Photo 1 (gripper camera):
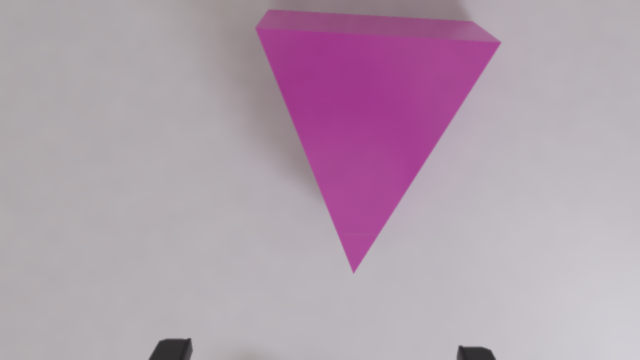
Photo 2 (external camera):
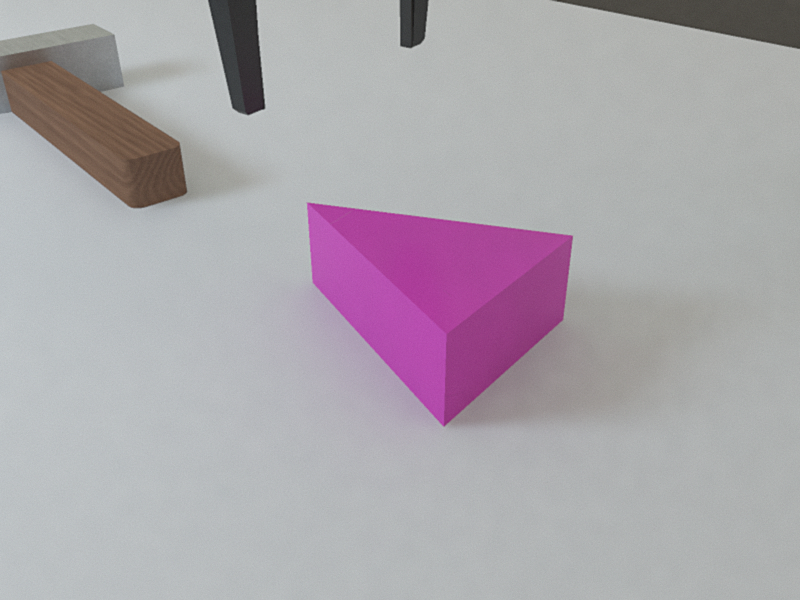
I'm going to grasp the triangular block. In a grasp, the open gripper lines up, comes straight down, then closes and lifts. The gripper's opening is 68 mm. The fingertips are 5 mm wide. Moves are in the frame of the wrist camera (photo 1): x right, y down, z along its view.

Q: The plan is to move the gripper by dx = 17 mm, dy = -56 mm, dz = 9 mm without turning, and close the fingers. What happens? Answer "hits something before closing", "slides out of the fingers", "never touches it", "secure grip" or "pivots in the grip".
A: never touches it

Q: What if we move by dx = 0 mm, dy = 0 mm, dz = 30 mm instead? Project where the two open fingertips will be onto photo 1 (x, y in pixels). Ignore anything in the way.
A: (216, 313) and (431, 318)

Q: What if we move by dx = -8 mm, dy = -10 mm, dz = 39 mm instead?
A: (197, 277) and (401, 282)
